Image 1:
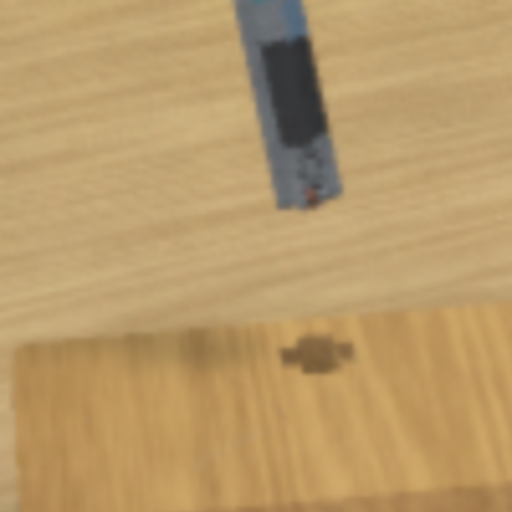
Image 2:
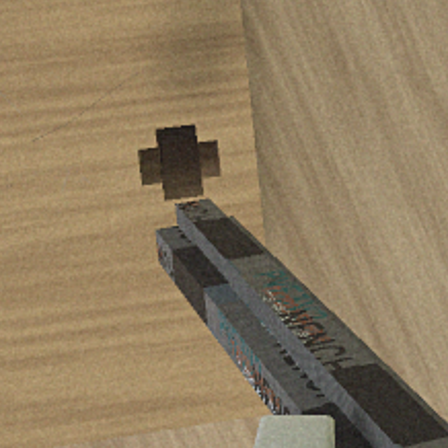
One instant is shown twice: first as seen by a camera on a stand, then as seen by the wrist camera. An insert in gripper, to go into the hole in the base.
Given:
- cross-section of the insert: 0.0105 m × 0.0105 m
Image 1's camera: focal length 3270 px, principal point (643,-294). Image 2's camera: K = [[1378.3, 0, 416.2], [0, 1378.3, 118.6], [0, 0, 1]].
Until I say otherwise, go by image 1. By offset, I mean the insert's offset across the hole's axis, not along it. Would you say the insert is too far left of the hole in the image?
Yes
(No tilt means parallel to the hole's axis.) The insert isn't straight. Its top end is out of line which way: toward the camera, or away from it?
away
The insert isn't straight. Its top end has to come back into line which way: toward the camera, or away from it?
toward
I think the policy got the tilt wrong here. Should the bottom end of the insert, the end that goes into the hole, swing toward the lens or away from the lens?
away
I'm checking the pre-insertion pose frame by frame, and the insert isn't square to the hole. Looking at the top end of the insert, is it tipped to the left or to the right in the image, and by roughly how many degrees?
To the left, about 11°
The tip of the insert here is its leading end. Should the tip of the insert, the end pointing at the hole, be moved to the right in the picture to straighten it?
No
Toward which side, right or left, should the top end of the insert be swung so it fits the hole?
right
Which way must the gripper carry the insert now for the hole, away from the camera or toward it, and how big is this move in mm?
Toward the camera, 1 mm.
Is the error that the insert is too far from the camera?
Yes
